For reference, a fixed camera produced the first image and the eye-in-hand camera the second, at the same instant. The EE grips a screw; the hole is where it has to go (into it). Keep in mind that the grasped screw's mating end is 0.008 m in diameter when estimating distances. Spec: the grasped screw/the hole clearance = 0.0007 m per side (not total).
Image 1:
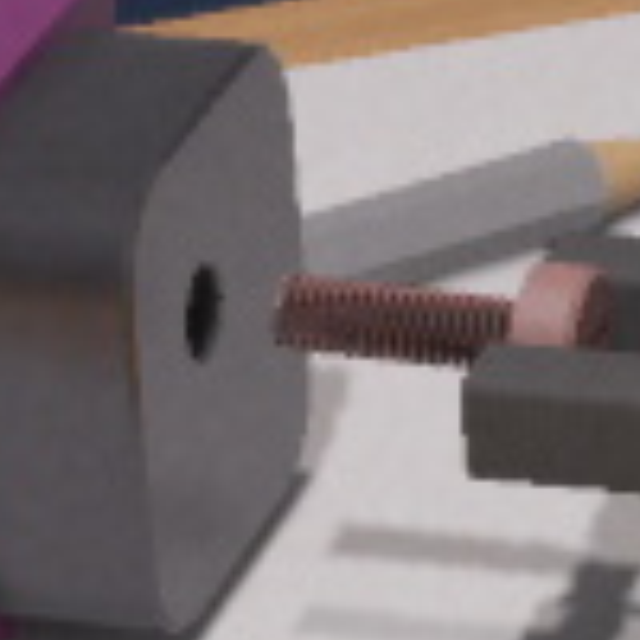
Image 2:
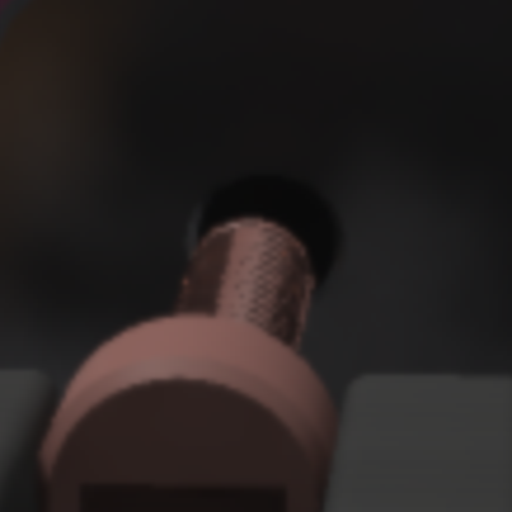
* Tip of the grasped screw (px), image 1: (284, 311)
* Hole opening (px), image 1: (204, 311)
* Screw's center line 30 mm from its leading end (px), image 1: (576, 343)
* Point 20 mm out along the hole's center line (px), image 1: (395, 328)
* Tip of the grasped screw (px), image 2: (251, 276)
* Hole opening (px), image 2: (265, 245)
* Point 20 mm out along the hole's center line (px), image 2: (230, 357)
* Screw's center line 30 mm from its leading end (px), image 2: (187, 488)
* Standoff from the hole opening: 9 mm
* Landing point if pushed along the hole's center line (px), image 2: (265, 233)
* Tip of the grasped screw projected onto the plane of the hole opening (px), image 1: (203, 303)
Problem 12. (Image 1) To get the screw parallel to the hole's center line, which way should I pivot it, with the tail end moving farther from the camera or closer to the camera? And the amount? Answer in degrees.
Closer, 1 degree
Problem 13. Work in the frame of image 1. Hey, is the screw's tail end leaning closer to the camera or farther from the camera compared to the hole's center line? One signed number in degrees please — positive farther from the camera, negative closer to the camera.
1
